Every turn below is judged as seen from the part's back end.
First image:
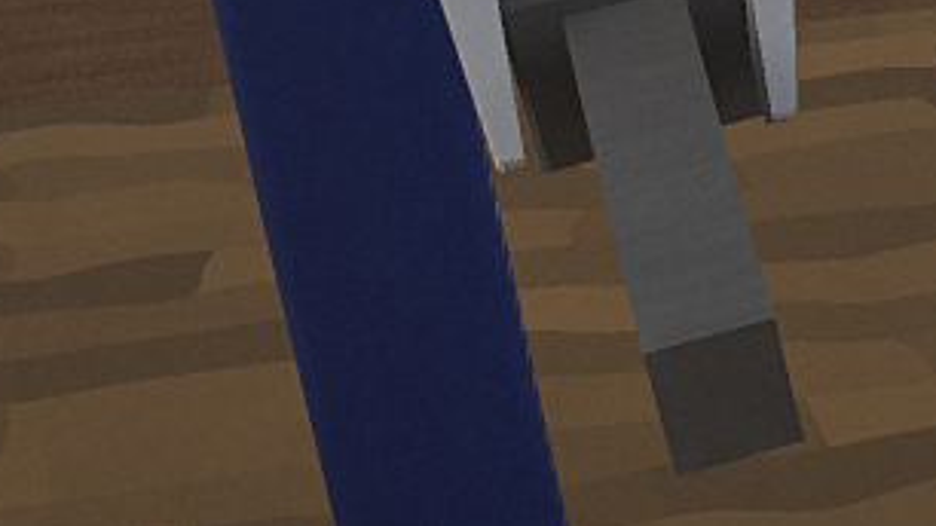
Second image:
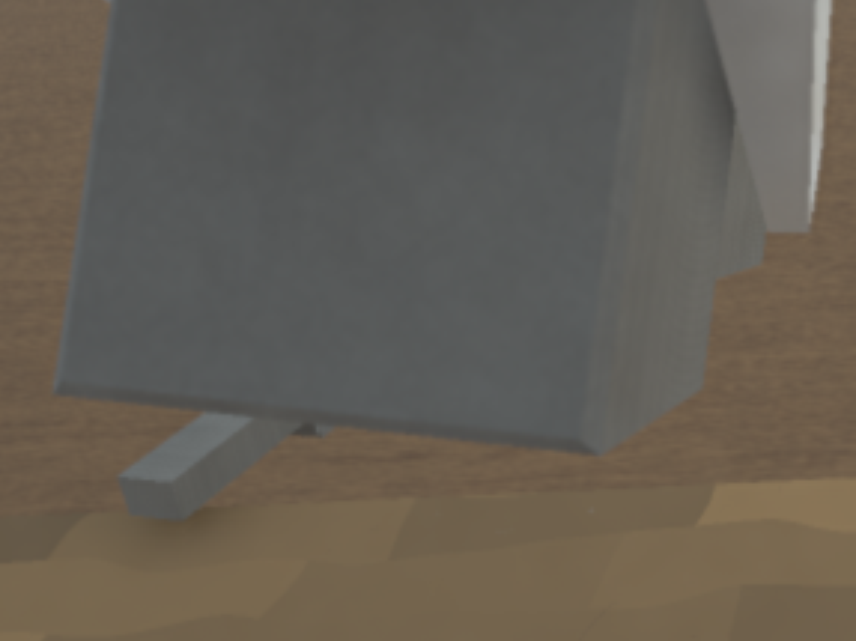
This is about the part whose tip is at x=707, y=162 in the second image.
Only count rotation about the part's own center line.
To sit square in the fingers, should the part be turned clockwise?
no
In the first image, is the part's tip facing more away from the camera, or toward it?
toward
